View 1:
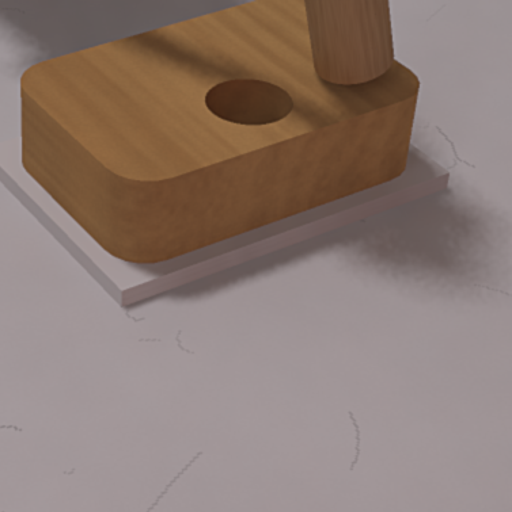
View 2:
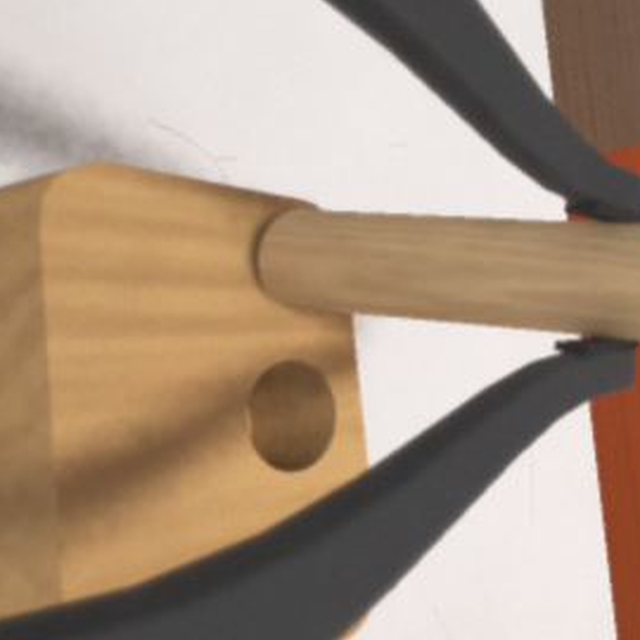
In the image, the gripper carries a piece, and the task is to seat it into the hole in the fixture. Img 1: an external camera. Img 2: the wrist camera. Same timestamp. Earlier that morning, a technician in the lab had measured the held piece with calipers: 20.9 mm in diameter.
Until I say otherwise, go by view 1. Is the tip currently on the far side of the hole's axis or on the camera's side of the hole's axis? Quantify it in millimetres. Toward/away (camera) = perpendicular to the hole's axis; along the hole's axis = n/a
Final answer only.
Far side, 19.2 mm
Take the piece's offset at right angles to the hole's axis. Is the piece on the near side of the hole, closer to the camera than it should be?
No
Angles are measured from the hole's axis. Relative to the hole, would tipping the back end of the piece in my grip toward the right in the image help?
Yes
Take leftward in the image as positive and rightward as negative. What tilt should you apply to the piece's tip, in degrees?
12.2°
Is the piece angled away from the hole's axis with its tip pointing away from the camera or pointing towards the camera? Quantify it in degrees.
Away, 7.0°
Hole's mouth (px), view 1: (248, 101)
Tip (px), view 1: (353, 59)
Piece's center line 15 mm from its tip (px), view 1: (347, 12)
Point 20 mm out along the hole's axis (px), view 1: (255, 32)
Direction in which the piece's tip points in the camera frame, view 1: [0.22, 0.70, 0.68]
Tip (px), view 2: (302, 258)
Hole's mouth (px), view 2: (294, 415)
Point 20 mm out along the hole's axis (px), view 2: (378, 401)
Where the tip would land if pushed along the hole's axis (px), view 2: (286, 262)
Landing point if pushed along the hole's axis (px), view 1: (351, 73)
